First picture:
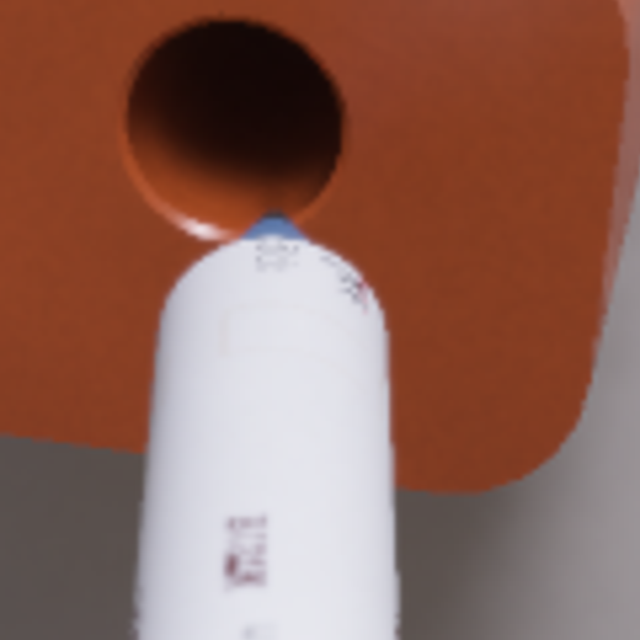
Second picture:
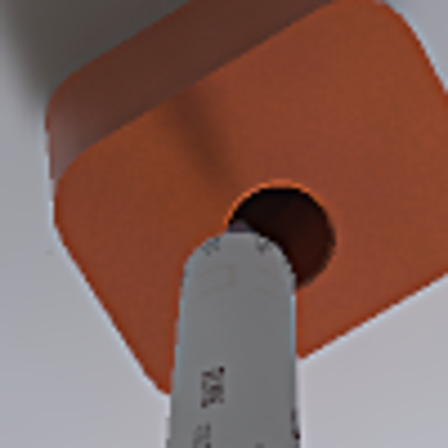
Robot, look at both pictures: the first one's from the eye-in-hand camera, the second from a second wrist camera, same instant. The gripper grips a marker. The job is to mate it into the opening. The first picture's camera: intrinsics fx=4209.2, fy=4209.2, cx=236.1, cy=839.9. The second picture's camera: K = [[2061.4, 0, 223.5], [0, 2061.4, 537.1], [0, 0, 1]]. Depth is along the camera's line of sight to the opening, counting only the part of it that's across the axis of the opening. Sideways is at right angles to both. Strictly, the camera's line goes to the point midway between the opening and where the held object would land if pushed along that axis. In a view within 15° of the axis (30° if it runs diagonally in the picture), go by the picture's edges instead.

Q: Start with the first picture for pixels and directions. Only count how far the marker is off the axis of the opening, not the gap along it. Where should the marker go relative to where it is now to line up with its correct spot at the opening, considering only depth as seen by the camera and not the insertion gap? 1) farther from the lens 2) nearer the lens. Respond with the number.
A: 2
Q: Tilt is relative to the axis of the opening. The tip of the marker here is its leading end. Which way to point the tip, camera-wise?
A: Toward the camera.
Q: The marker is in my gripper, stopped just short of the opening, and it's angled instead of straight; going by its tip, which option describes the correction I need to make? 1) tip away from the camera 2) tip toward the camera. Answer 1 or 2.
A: 2
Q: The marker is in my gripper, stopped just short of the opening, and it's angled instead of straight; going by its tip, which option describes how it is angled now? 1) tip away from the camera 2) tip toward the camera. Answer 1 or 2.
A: 1
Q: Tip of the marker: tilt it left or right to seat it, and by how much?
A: Right by 7°
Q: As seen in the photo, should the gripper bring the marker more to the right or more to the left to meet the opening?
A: It should bring it more to the left.
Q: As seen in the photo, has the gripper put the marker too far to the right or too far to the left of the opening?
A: It has put it too far to the right.
